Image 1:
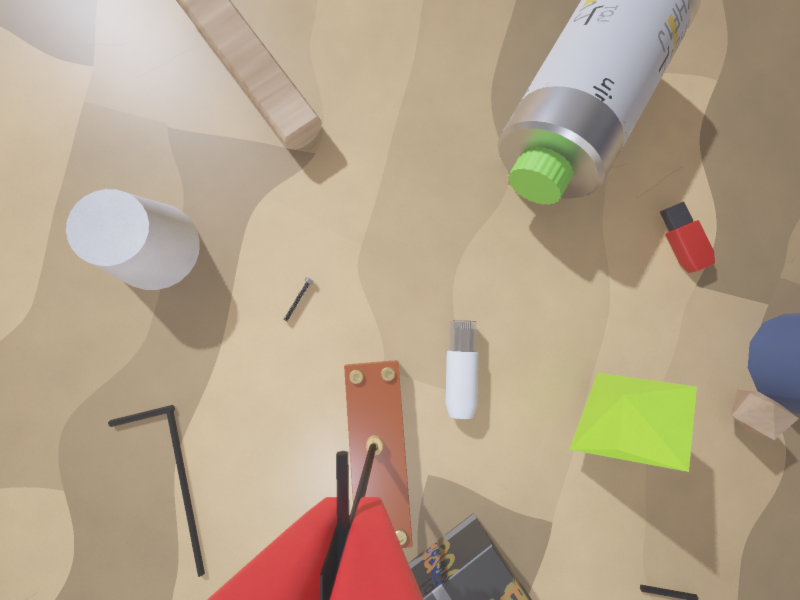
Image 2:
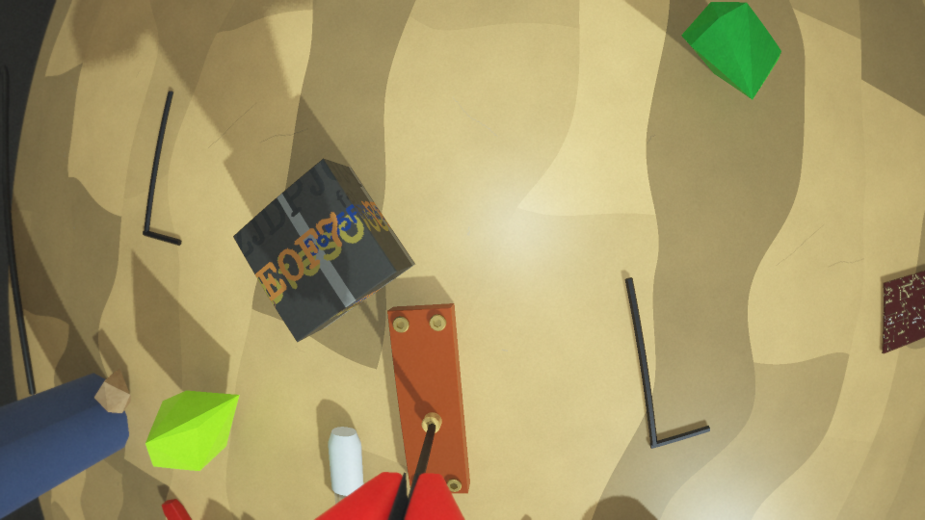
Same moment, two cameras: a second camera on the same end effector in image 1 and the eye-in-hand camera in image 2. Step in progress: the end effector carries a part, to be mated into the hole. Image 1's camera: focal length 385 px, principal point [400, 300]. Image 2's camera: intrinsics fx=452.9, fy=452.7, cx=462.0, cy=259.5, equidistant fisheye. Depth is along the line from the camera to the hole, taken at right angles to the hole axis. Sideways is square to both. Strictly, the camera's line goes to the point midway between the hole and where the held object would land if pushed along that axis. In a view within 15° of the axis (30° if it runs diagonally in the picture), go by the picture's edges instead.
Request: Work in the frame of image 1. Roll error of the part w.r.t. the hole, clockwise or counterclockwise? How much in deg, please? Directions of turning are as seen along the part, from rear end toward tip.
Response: Unclear from this view: somewhere between 29° clockwise and 2° counterclockwise. A closer look or another angle would help.
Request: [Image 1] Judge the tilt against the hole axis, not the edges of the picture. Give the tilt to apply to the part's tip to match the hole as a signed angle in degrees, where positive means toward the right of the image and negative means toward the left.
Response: -6°
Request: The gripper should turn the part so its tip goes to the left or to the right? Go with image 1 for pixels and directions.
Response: So the tip goes to the left.
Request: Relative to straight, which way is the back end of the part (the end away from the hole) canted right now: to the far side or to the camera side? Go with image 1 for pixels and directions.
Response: Far side
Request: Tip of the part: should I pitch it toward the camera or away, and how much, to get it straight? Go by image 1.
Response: Away, 5°
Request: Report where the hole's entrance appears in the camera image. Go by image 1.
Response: [374, 446]
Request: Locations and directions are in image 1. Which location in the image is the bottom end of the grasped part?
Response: [372, 446]
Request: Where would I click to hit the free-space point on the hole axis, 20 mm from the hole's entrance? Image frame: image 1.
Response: [375, 461]
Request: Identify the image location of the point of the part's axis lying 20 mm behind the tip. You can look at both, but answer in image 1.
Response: [368, 465]
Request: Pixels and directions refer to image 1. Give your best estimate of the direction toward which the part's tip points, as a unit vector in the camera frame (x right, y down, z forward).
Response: [0.03, 0.01, 1.00]
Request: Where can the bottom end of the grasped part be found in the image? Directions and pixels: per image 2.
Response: [432, 426]
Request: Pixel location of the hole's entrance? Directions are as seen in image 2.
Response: [430, 425]
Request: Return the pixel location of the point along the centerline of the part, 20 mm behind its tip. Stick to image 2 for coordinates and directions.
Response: [427, 445]
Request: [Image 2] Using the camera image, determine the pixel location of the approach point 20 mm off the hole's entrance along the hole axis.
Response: [420, 448]
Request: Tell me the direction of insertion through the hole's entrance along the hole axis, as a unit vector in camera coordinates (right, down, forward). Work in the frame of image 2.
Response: [0.12, -0.08, 0.99]
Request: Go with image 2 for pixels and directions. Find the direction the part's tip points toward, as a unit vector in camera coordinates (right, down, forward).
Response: [0.03, 0.01, 1.00]
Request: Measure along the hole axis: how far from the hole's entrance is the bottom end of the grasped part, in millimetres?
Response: 0 mm
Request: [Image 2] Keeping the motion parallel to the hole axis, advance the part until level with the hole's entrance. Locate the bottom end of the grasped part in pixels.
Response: [432, 426]
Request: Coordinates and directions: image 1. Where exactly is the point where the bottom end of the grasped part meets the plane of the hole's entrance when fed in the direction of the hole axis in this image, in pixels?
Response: [372, 446]
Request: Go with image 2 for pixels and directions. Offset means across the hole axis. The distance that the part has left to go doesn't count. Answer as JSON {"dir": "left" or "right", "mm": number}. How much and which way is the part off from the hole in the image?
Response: {"dir": "right", "mm": 1}
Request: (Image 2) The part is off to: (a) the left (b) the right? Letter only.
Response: b
